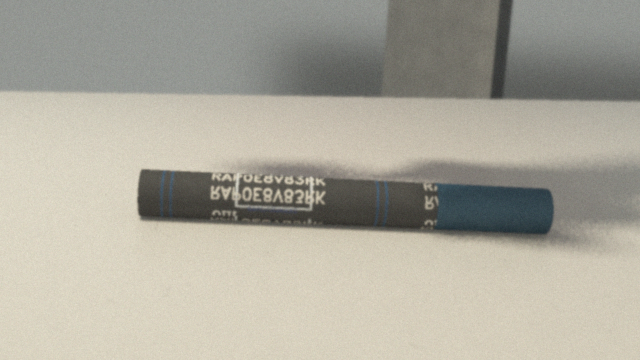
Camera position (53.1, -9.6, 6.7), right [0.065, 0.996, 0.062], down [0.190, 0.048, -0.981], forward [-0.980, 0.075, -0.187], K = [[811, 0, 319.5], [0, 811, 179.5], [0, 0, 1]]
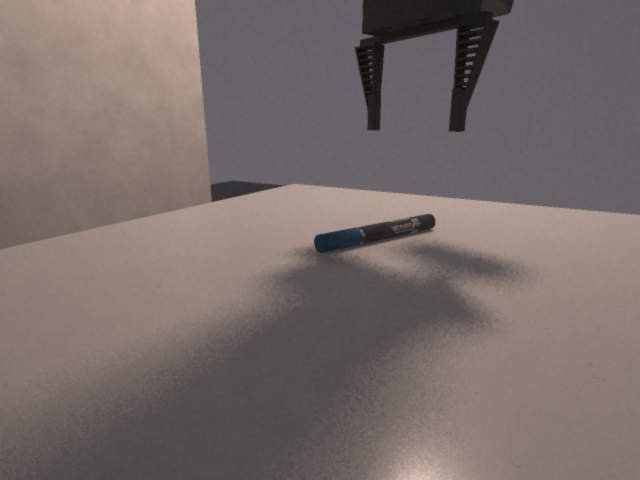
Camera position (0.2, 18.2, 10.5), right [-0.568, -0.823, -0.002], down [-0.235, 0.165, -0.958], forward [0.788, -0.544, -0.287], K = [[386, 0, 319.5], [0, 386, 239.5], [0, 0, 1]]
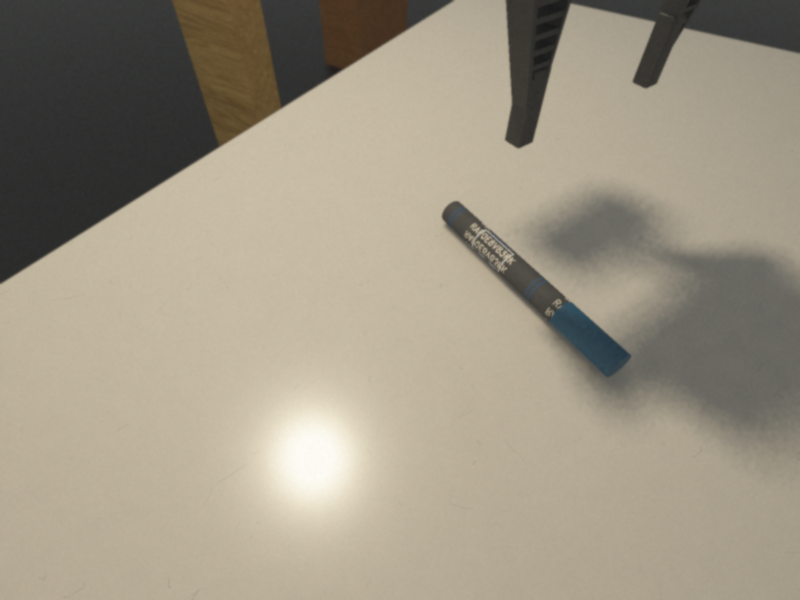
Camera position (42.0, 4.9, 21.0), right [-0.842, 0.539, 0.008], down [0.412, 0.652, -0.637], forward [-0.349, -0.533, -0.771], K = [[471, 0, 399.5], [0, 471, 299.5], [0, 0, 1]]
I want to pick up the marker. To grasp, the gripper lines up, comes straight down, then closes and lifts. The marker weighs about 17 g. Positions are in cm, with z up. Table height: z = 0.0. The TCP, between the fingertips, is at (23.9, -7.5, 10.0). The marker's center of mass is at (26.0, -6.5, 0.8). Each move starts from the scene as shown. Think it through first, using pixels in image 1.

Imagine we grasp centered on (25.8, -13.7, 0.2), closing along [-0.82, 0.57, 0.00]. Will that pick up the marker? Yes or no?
Open fingertips: (44, 229) and (208, 192)
Their height above the table: 0.2 cm
Way in: clear.
The fingers overlap it by 1.4 cm from their tips.
They only catch its edge, so the first finger pushes it aside.
Answer: No

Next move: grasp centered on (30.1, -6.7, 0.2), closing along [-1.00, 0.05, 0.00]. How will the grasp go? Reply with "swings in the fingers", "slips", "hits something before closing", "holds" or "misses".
Open fingertips: (346, 219) and (361, 293)
Their height above the table: 0.2 cm
Way in: a finger hits the marker at (360, 180).
Answer: hits something before closing

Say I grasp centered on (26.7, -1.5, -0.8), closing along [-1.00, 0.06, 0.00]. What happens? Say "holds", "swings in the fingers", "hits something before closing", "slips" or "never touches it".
Open fingertips: (470, 230) and (519, 296)
Their height above the table: -0.8 cm
Way in: a finger hits the table at (463, 210).
Answer: hits something before closing

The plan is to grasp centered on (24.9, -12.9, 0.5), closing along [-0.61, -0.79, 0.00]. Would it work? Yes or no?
Open fingertips: (89, 179) and (251, 216)
Their height above the table: 0.5 cm
Way in: clear.
The fingers overlap it by 1.1 cm from their tips.
They meet a corner or a slope.
That's too steep for friction to hold.
Answer: No

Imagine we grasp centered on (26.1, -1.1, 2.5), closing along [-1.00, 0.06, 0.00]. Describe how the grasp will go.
Open fingertips: (484, 146) and (538, 185)
Their height above the table: 2.5 cm
Way in: clear.
Between the pads: nothing. They close 0.8 cm short of it.
Answer: The fingers miss it, and close on air.

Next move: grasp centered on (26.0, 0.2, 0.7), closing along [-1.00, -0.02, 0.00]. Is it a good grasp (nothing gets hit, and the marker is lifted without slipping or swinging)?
Open fingertips: (504, 190) and (582, 242)
Their height above the table: 0.7 cm
Way in: clear.
The fingers overlap it by 0.9 cm from their tips.
Width at the pads: 1.5 cm
Once gripped, the pads press on it head-on.
Weight: about 17 g
Center of mass: (348, 202), 6.8 cm horizontally from the middle of where it's gripped
The pads can hold that.
Answer: Yes
